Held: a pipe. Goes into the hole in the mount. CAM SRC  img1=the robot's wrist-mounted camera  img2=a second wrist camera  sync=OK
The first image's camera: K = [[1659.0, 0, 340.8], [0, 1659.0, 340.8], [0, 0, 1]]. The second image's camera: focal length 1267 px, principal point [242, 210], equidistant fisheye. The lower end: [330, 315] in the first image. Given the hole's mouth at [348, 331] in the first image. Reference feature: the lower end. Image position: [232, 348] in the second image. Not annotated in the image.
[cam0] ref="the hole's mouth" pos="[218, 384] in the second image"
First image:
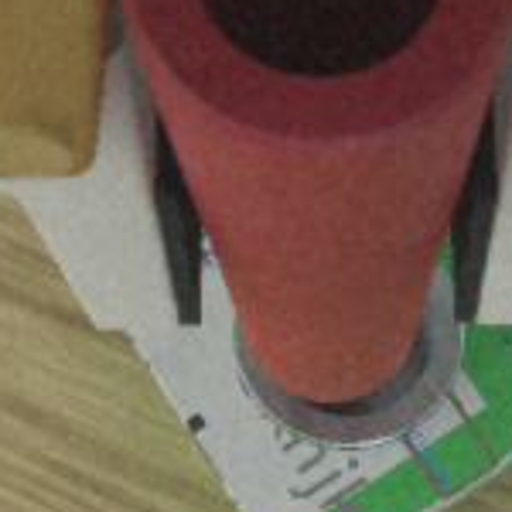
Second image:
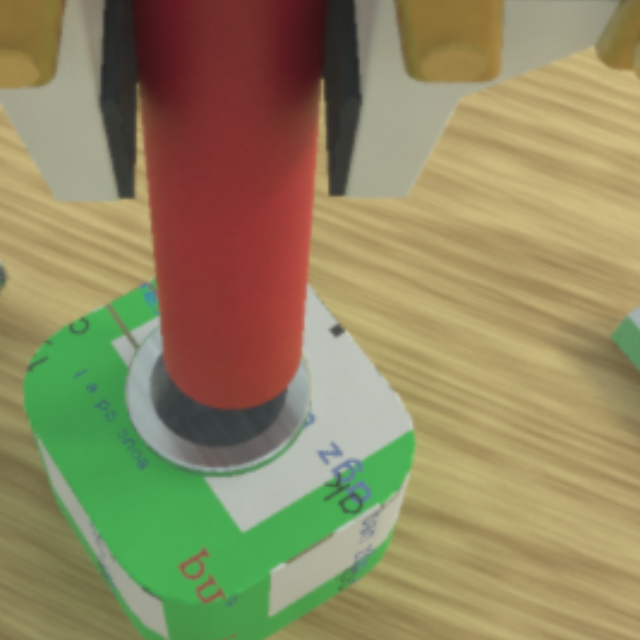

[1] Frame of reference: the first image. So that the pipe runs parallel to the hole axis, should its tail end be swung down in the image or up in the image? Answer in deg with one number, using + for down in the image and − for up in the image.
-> -2
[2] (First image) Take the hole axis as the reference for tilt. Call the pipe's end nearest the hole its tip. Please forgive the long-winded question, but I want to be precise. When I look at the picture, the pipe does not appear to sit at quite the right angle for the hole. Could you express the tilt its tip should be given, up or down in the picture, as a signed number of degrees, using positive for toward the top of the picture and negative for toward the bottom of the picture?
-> -2°
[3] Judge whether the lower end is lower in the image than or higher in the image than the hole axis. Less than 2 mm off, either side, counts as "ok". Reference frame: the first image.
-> ok
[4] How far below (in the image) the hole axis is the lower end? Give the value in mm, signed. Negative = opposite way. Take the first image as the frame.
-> 0.2
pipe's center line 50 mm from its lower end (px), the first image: [326, 198]
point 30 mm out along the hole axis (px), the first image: [351, 264]
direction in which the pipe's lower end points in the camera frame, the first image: [0.00, 0.15, 0.99]
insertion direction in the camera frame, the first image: [-0.01, 0.19, 0.98]
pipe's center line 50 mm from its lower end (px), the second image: [229, 57]
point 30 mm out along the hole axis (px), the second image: [213, 255]
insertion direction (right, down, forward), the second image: [0.00, 0.58, 0.81]
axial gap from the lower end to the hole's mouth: 9.1 mm
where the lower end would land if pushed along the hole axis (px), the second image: [233, 383]
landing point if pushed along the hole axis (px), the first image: [330, 333]
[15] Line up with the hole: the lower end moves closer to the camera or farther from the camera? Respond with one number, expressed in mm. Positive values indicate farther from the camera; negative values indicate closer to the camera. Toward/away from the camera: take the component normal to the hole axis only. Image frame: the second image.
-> -0.2
